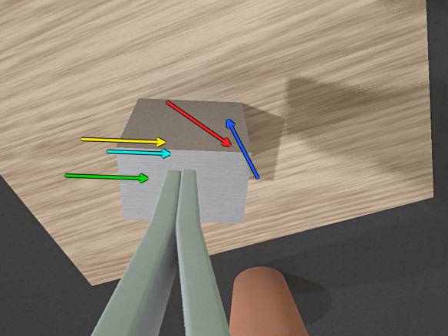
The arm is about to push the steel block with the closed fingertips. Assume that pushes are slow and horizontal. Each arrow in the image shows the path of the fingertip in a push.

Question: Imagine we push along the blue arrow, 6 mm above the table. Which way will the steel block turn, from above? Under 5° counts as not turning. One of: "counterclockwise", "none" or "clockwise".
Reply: counterclockwise
